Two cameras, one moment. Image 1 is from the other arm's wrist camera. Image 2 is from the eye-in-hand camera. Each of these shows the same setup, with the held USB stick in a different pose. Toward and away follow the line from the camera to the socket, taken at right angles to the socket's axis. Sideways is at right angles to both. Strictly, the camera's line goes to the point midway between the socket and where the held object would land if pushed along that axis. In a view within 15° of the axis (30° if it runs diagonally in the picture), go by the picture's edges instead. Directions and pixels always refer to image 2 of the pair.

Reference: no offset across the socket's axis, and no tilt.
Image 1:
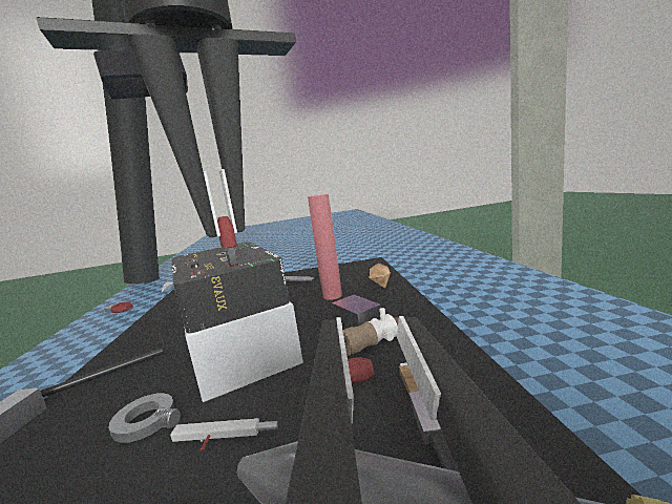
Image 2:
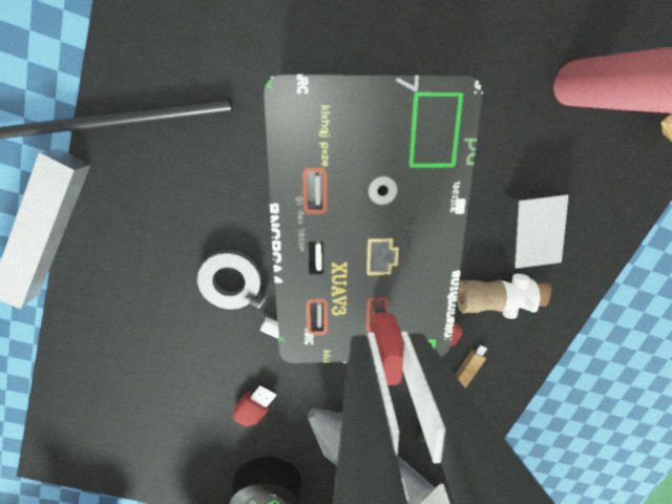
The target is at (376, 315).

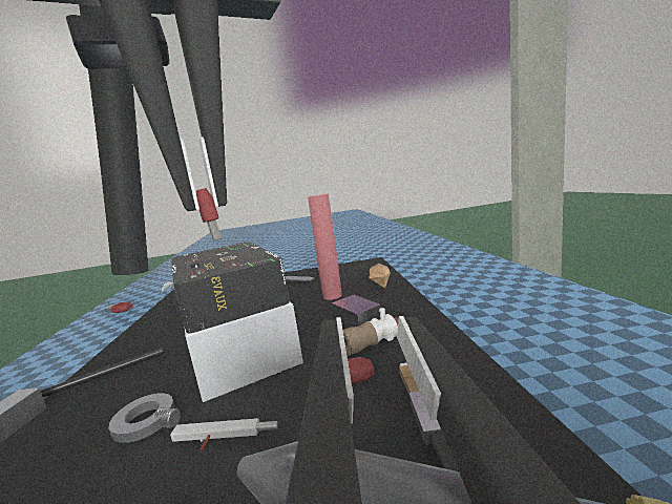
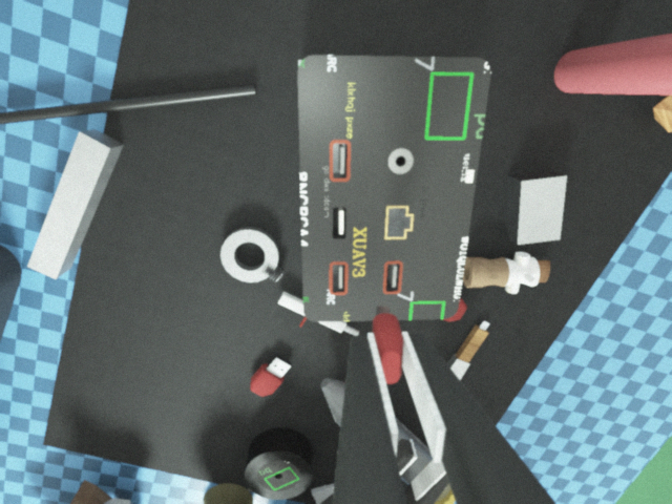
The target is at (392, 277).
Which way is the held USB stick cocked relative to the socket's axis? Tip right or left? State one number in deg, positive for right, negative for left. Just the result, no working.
3
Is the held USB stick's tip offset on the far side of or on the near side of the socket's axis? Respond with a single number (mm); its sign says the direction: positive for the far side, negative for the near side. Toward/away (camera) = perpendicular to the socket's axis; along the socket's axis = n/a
5
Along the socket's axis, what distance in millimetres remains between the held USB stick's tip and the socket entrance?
19 mm

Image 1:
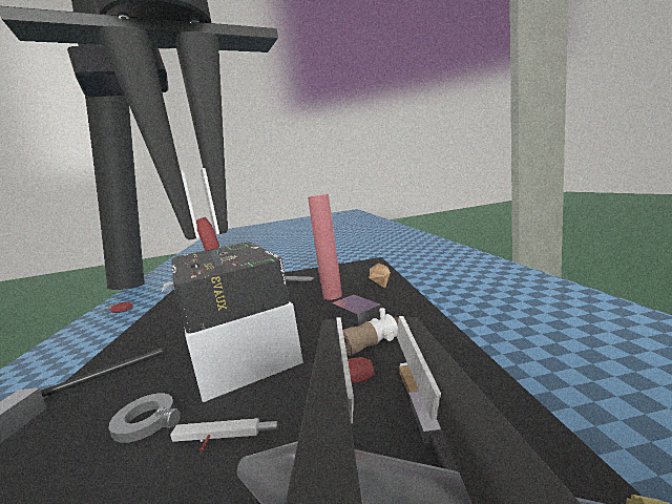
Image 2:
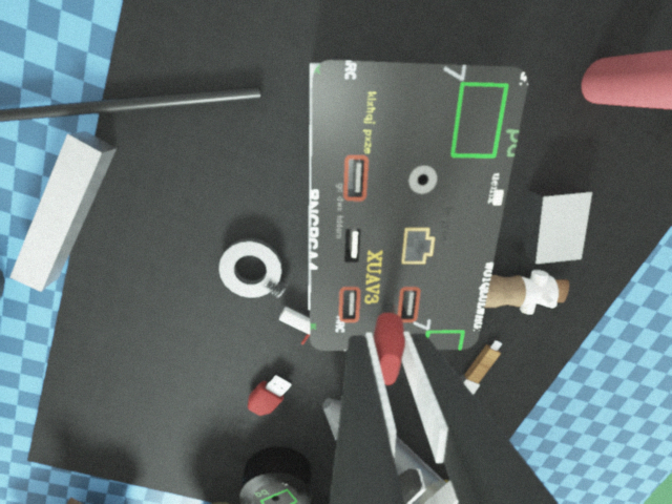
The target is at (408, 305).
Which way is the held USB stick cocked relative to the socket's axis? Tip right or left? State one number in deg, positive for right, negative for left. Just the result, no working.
7
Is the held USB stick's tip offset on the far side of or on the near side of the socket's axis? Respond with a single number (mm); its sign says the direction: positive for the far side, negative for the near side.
0
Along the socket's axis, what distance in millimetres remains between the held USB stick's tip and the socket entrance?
2 mm

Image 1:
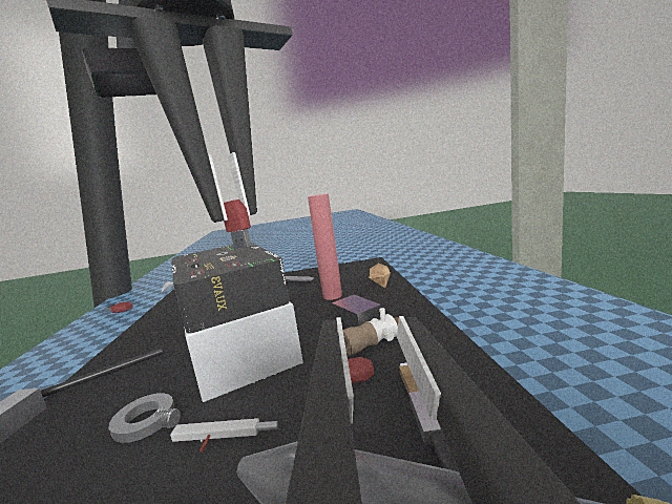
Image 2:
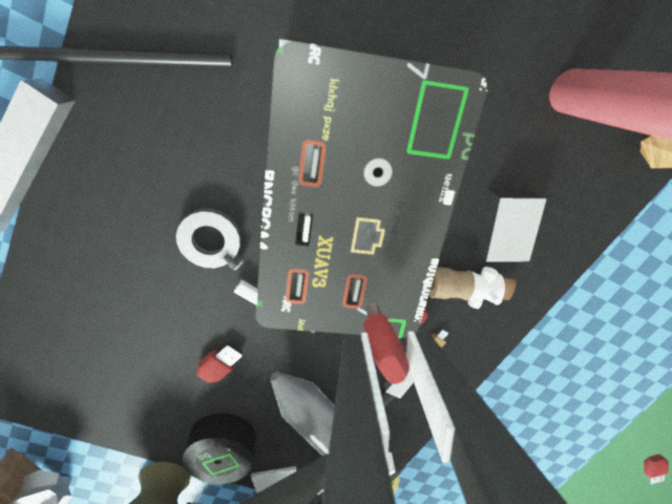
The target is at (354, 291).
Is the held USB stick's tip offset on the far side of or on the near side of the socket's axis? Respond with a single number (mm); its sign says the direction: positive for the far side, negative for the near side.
7
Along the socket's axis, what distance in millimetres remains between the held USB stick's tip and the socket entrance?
10 mm
